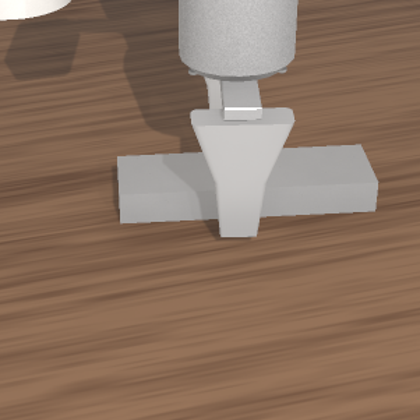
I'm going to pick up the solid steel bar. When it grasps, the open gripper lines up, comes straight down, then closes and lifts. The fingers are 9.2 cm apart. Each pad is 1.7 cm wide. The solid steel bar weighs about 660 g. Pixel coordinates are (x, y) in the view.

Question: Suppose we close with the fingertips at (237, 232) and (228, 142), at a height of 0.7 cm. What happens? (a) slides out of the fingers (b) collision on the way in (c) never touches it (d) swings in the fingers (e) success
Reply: e
